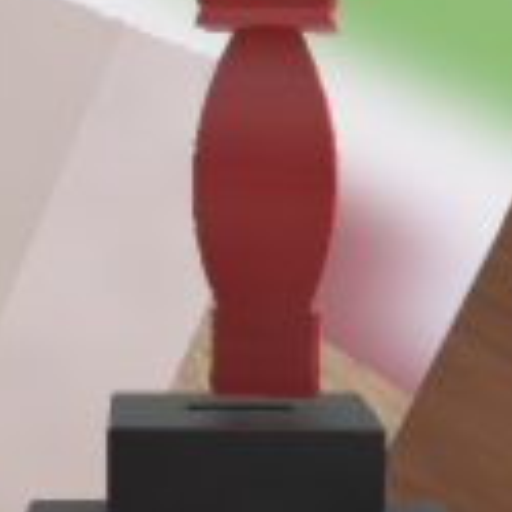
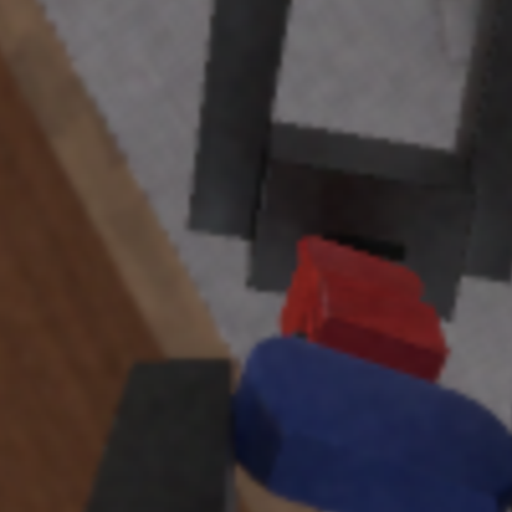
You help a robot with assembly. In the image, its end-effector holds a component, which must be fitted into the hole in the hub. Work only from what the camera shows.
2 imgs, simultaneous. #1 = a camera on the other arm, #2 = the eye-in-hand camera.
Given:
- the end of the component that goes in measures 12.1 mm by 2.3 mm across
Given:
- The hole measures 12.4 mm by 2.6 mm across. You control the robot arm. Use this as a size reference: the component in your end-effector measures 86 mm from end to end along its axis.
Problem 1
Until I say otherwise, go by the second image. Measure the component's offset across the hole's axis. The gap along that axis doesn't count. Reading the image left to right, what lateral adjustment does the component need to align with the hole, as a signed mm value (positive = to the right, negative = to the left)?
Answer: +3.0 mm

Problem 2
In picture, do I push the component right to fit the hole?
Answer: Yes

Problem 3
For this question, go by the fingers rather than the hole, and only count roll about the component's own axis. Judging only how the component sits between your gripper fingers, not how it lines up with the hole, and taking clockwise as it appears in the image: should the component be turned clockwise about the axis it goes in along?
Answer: No

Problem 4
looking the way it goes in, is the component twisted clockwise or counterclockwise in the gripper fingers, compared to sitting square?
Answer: clockwise
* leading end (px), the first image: (263, 395)

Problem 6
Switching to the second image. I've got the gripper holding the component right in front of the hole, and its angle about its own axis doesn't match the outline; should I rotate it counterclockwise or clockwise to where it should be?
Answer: Rotate it 10° counterclockwise.

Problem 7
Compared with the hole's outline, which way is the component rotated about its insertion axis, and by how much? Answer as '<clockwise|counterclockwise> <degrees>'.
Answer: clockwise 10
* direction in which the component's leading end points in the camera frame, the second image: [0.02, -0.34, 0.94]
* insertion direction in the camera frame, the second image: [0.02, -0.34, 0.94]

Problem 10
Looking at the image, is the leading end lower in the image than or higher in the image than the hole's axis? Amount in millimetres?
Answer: lower, 1.1 mm

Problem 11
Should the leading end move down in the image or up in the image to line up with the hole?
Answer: up
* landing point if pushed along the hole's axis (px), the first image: (263, 404)
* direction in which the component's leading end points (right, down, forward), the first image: [0.00, 0.95, 0.31]

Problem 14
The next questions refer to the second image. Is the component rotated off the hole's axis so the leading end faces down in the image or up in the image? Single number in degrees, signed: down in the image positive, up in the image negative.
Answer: 0
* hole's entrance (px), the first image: (239, 407)
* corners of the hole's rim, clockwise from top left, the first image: (183, 404), (293, 405), (295, 410), (184, 409)
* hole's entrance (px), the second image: (363, 246)
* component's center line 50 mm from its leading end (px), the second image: (361, 370)
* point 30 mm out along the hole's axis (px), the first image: (242, 135)
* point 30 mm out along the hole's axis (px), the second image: (376, 308)
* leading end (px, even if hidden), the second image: (341, 255)
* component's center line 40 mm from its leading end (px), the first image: (268, 34)
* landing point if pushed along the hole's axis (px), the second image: (341, 253)
